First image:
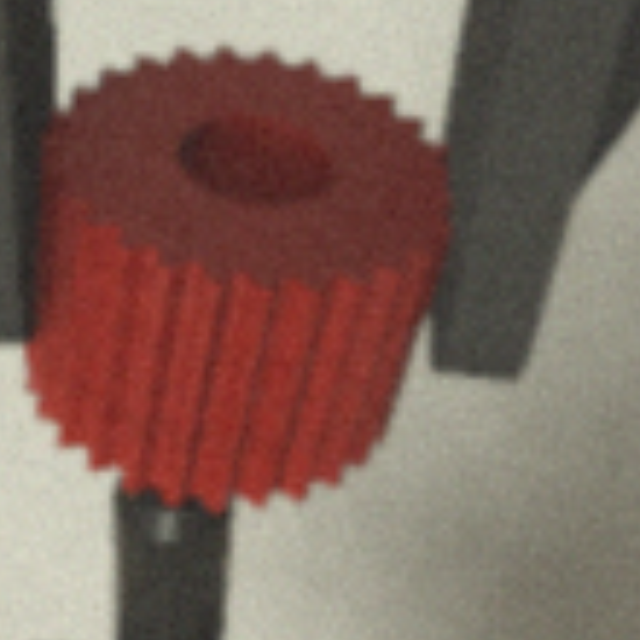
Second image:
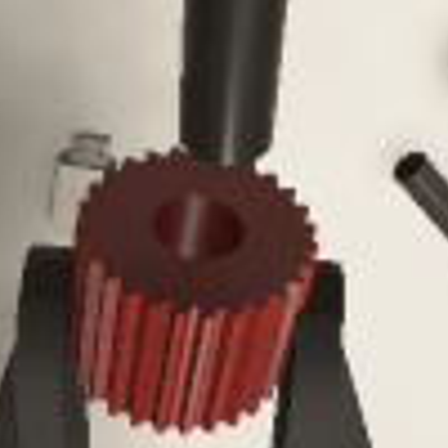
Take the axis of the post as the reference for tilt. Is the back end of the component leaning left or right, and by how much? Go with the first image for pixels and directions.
Right, 6°
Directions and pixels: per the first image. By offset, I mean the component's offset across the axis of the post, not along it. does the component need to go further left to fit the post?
yes
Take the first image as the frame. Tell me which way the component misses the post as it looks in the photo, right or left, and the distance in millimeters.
Right, 2.0 millimeters
